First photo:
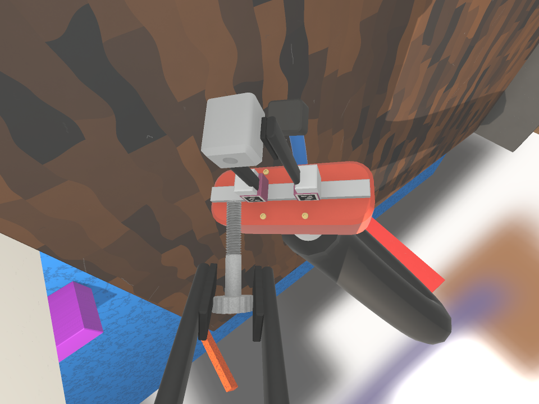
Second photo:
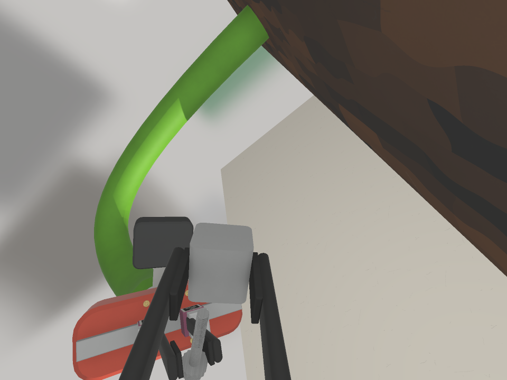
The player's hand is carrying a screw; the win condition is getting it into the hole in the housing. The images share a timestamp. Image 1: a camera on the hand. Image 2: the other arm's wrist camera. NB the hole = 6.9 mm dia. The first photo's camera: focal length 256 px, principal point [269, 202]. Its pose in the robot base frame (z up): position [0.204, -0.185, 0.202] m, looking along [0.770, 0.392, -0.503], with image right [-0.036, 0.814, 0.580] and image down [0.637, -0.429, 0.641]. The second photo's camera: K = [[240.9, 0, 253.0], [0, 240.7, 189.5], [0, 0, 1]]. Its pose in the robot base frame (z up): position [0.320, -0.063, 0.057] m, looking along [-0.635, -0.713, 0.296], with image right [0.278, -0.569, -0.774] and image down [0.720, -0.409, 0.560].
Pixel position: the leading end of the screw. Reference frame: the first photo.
[234, 202]

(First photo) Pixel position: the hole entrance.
[230, 160]

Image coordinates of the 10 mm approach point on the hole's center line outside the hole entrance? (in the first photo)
[228, 182]

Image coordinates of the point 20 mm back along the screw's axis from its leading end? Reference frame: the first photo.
[233, 254]

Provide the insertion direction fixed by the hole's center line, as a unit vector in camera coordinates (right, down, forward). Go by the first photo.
[0.05, -0.97, 0.26]

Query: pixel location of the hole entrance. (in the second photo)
[219, 289]

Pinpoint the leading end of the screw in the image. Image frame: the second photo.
[203, 313]

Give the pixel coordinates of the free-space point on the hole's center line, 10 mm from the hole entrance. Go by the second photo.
[218, 307]

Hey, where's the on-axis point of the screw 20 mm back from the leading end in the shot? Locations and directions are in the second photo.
[197, 342]

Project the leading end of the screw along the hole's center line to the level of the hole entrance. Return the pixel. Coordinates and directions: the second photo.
[205, 277]

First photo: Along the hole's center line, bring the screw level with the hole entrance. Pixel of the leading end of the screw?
[238, 152]

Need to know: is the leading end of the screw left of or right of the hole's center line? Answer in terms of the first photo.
right

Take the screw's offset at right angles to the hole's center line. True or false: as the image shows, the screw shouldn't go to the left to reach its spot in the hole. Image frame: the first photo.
False

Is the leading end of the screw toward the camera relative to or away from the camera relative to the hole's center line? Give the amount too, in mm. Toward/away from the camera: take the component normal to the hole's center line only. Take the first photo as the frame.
9 mm toward

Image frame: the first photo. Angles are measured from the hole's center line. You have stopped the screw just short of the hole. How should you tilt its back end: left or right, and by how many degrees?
Left, 4°

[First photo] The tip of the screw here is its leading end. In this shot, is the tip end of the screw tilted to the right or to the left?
It's tilted to the left.

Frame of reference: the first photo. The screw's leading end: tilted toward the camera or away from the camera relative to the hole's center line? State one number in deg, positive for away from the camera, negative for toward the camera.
3

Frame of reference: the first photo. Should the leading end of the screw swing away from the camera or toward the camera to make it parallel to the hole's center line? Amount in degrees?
3 degrees toward
